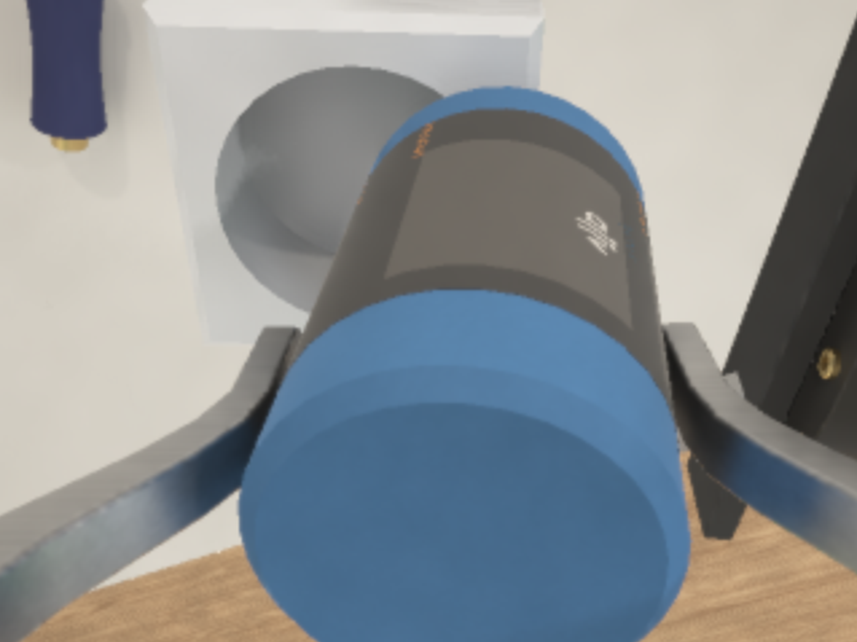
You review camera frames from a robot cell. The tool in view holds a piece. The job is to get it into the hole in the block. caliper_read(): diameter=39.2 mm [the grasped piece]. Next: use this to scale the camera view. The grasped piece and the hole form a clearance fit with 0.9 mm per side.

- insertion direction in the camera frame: [0.01, -0.62, 0.78]
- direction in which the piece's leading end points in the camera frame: [0.09, -0.59, 0.81]
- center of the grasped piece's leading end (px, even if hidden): [503, 219]
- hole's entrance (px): [360, 207]
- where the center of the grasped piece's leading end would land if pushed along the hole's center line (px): [503, 210]
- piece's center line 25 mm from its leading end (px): [491, 313]
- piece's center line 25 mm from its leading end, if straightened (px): [509, 321]
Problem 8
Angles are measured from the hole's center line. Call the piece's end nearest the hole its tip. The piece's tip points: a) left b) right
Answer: b
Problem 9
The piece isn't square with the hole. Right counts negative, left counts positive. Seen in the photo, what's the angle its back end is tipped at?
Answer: 5°
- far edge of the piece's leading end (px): [490, 322]
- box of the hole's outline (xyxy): [215, 67, 503, 324]
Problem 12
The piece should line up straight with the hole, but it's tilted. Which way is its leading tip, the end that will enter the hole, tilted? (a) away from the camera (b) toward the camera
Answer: a
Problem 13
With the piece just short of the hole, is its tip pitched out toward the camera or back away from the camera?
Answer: Back away from the camera
